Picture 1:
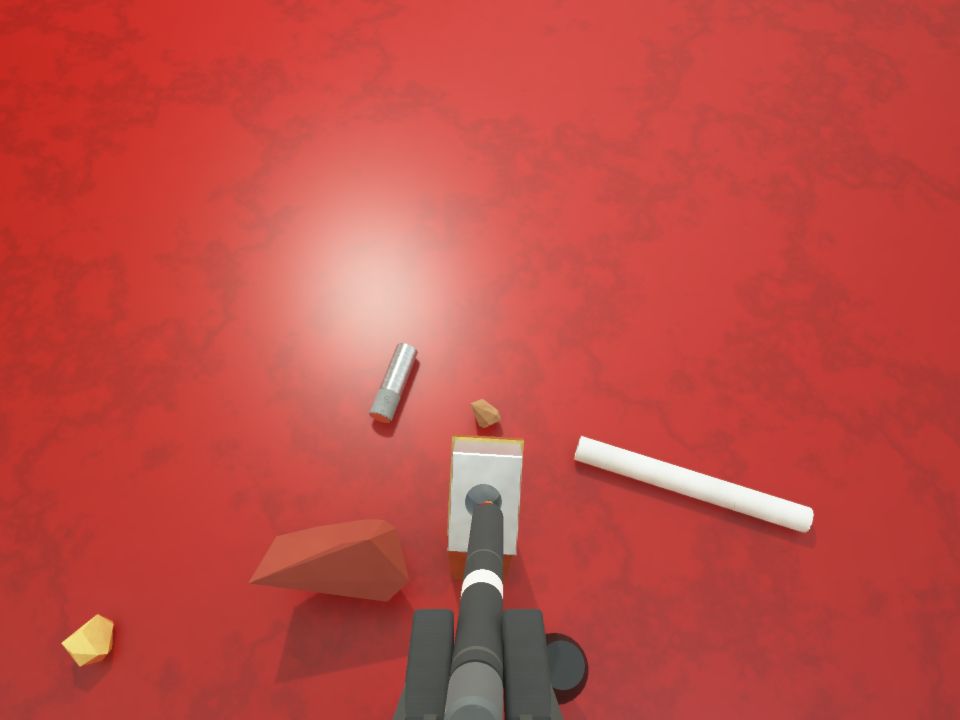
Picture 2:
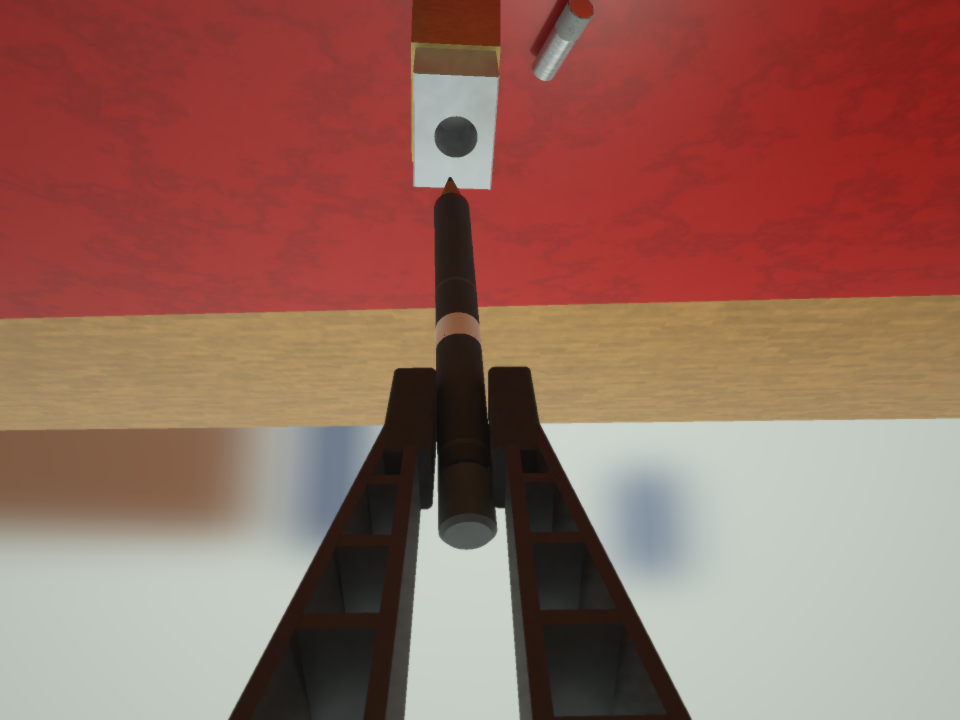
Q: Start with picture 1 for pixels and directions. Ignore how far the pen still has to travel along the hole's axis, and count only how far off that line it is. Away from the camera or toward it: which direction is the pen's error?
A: Toward the camera.
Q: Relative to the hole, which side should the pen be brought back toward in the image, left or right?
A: Left
